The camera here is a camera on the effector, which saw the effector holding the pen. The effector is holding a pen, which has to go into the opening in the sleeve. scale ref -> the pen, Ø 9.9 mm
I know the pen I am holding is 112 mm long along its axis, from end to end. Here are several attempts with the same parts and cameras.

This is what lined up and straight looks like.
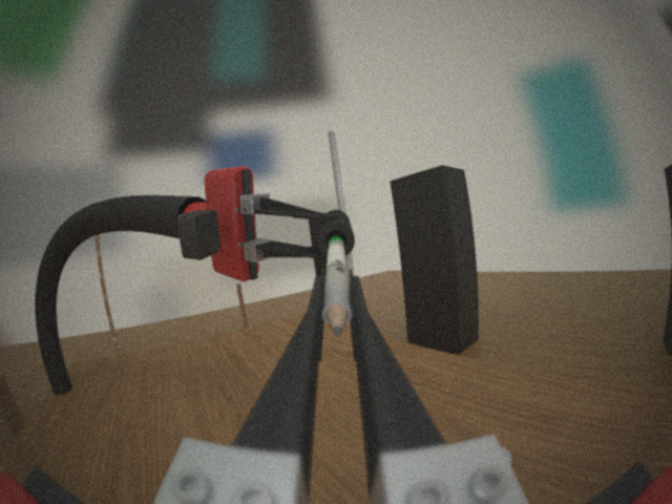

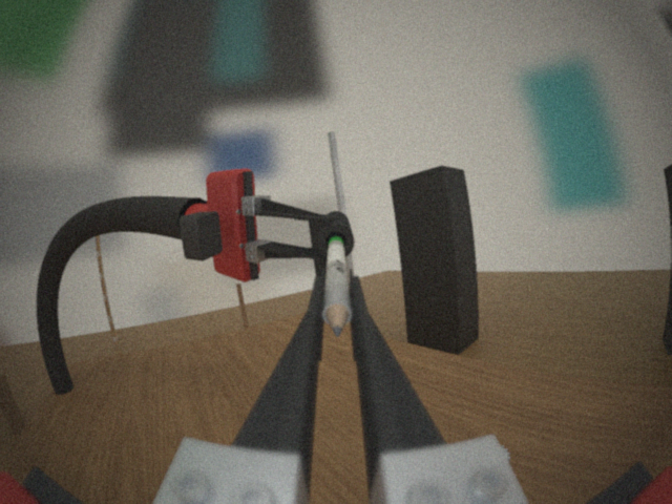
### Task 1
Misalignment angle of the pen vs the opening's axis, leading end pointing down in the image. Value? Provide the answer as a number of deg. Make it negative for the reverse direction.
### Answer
0

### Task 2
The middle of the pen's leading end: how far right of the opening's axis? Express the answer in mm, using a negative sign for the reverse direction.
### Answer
0.0

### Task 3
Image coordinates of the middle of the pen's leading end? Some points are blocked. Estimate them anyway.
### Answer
[336, 243]

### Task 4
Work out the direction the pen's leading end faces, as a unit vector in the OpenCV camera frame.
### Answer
[0.00, -0.28, 0.96]

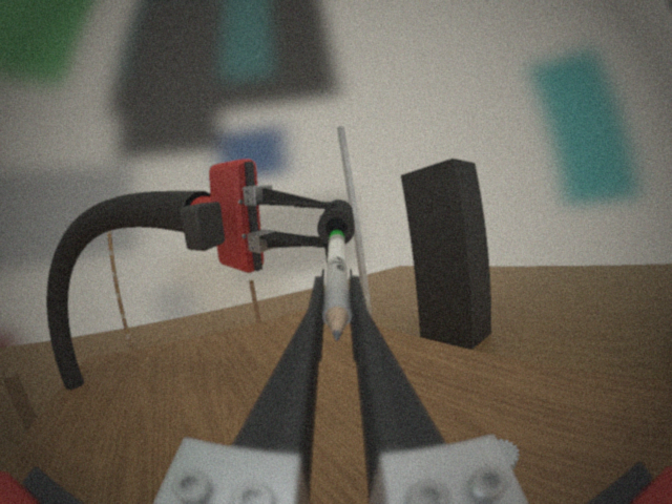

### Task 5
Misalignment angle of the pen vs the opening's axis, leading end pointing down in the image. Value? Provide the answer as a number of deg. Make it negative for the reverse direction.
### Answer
-2

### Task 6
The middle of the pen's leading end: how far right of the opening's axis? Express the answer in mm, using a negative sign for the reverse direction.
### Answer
1.0

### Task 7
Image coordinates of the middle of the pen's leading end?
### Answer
[336, 237]

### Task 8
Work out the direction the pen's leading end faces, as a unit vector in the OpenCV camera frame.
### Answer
[0.00, -0.33, 0.94]

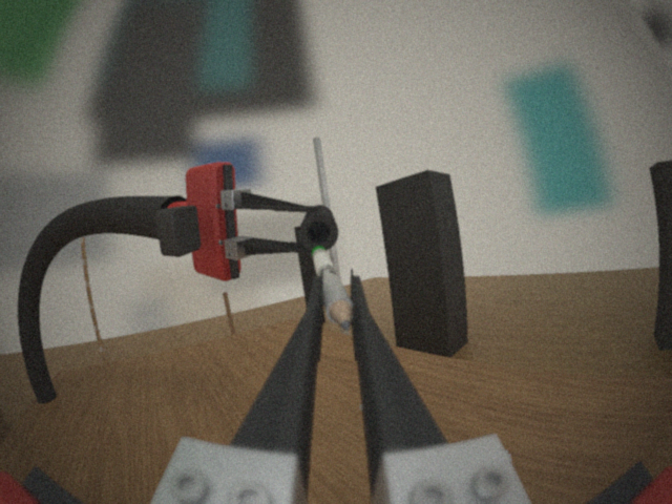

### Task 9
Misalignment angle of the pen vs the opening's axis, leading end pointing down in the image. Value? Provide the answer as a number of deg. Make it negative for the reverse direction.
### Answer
3

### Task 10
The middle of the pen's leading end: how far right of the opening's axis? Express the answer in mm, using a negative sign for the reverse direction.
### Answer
0.1

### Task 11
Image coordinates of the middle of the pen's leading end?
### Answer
[319, 252]

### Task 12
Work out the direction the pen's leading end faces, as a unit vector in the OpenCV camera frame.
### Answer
[-0.14, -0.20, 0.97]

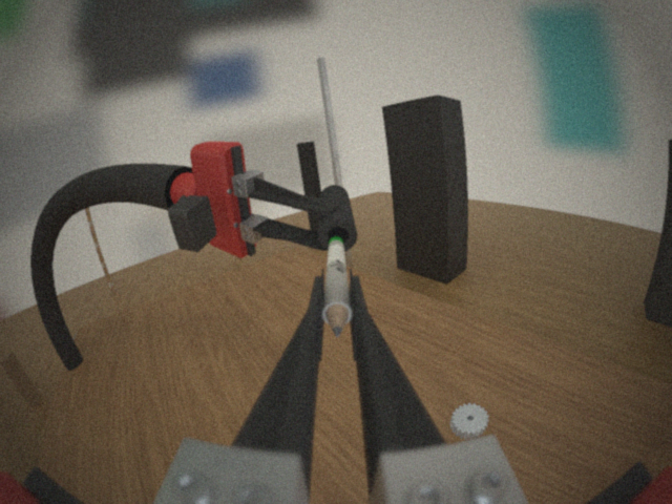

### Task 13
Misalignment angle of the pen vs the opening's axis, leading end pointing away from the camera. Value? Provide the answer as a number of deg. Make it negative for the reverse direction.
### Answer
17

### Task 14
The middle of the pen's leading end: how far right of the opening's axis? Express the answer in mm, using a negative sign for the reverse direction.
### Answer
-1.8

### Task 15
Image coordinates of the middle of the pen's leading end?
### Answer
[336, 243]

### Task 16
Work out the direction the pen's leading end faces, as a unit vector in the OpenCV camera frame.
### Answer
[0.00, -0.28, 0.96]

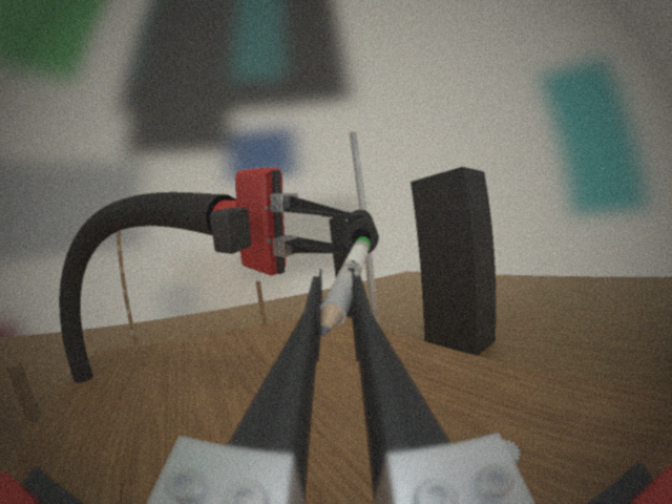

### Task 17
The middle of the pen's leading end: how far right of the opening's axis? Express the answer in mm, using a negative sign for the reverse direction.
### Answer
0.6

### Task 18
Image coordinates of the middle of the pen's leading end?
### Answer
[363, 243]

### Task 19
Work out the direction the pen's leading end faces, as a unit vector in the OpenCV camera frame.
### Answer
[0.20, -0.28, 0.94]

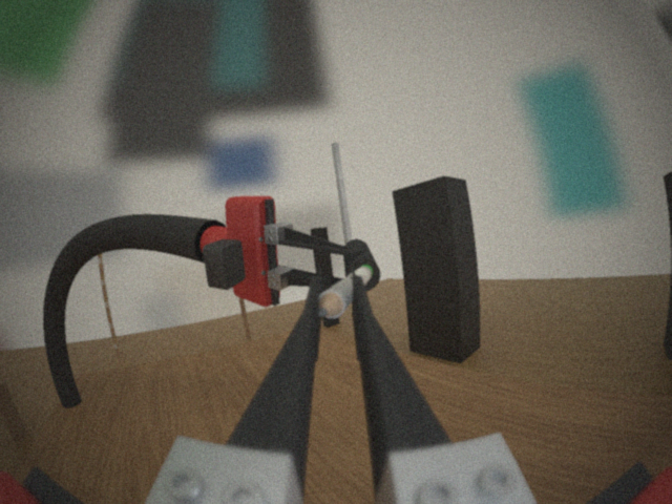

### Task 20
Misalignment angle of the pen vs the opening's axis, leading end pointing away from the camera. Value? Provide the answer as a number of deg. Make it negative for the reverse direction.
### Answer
16

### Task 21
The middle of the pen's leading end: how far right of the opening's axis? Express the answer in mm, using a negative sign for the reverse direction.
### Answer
3.0

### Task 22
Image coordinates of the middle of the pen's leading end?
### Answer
[366, 272]

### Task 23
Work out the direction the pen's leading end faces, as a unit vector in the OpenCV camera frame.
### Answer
[0.23, -0.04, 0.97]
